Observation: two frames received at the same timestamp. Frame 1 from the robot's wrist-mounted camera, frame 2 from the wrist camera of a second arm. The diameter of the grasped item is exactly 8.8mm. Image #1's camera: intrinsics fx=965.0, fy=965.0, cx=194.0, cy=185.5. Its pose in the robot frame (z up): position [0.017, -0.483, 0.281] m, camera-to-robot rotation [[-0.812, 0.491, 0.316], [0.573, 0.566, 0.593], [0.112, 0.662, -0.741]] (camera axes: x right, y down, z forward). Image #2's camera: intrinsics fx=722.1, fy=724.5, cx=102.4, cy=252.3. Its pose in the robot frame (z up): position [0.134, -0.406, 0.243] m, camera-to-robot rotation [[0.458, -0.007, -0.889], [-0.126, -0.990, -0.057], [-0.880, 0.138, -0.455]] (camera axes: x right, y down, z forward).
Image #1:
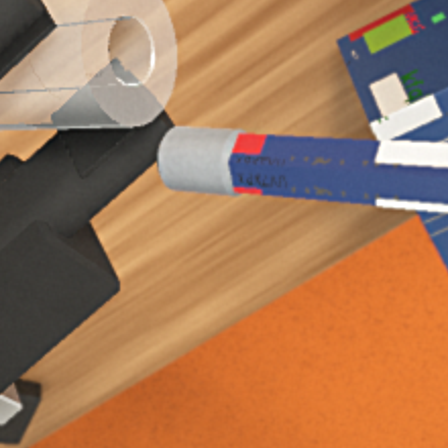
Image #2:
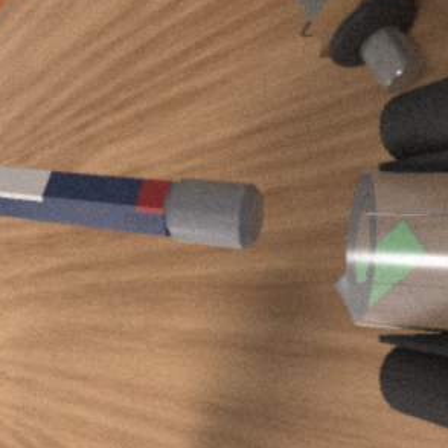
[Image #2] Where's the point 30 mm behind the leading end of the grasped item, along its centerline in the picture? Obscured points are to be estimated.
(62, 197)
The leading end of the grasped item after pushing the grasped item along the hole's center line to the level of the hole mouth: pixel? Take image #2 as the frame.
(340, 219)
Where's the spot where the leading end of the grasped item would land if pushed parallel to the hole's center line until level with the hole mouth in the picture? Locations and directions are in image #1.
(110, 158)
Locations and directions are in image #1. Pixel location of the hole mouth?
(132, 50)
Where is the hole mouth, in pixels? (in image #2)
(362, 247)
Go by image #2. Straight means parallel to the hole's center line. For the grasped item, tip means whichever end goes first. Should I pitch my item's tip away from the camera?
No.
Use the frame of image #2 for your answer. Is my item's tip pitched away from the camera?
Yes.
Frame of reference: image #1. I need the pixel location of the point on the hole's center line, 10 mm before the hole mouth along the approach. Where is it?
(187, 46)
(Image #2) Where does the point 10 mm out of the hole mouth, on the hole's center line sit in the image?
(293, 244)
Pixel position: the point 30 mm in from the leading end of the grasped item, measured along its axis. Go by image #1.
(379, 173)
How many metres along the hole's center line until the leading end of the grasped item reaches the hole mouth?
0.011 m
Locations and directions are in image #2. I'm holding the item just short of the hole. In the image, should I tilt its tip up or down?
Up
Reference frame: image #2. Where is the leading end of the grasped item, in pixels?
(256, 217)
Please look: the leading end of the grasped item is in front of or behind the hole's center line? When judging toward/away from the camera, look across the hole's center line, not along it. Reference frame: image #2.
in front
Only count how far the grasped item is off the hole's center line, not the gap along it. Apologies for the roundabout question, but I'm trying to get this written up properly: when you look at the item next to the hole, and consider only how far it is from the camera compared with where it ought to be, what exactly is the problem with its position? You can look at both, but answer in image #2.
It's too close to the camera
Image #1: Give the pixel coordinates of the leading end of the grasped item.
(171, 158)
